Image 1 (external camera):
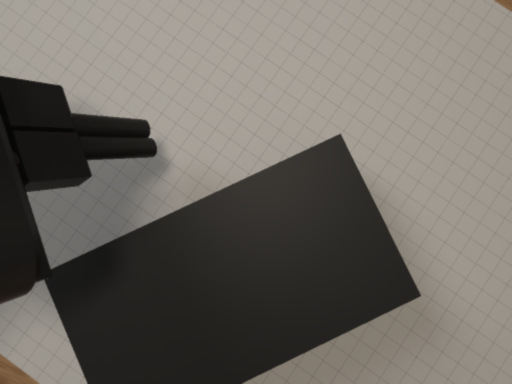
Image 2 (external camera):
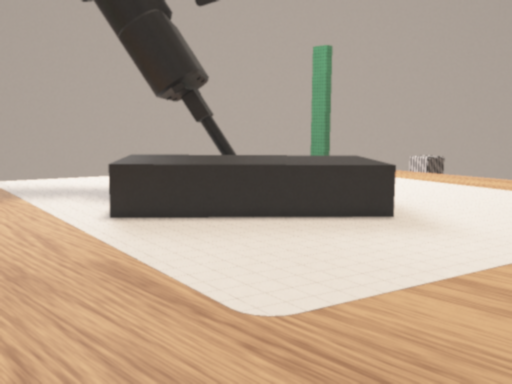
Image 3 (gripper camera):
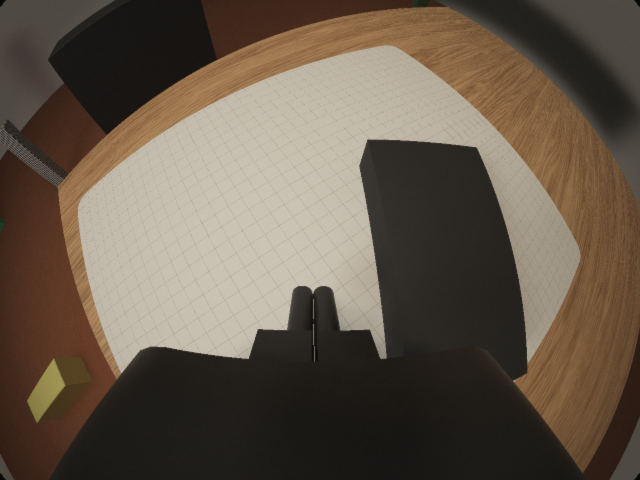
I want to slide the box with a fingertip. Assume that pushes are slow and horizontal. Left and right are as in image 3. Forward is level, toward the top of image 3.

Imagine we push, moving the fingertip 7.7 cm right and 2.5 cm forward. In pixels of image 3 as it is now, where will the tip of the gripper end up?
(431, 252)

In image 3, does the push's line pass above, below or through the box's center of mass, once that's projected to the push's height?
Above it

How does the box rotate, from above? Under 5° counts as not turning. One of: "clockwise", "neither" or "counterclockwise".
clockwise
